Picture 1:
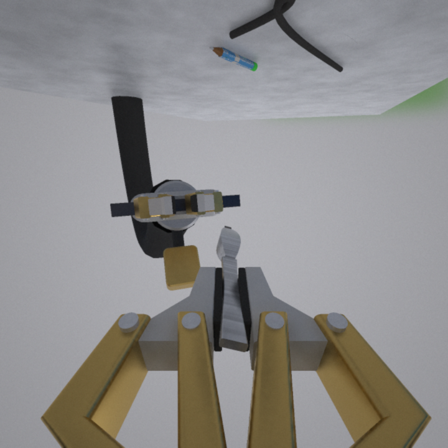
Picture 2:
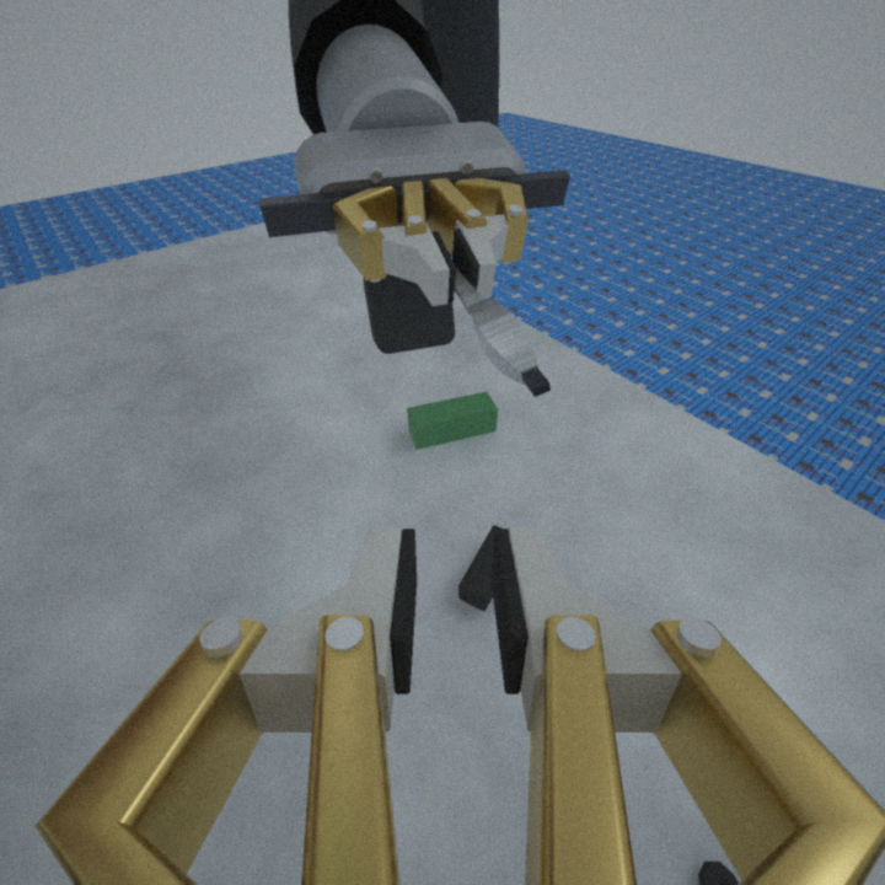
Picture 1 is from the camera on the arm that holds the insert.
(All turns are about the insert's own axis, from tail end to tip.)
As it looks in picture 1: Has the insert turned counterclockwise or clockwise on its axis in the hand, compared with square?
Clockwise
